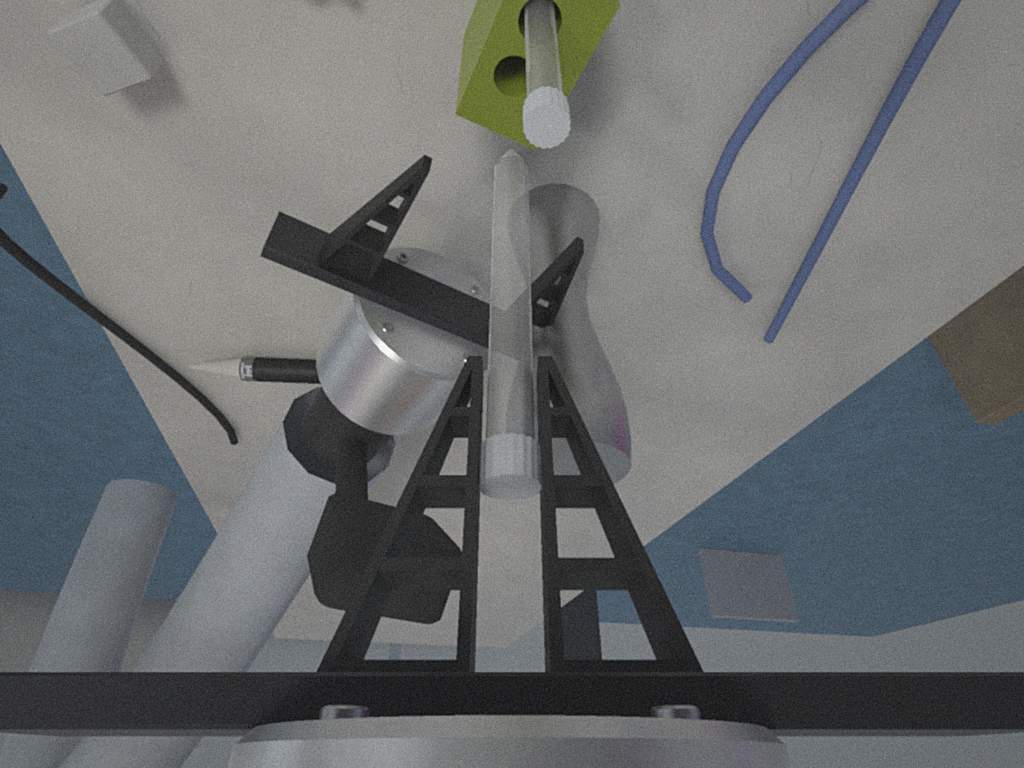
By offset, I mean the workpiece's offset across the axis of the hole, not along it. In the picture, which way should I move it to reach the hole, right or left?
right
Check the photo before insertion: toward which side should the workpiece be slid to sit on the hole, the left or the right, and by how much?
The right, 0.7 mm
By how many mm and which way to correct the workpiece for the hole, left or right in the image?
0.7 mm right
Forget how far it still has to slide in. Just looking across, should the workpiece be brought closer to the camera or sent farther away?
closer
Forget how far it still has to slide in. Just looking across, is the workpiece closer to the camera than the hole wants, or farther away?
farther away
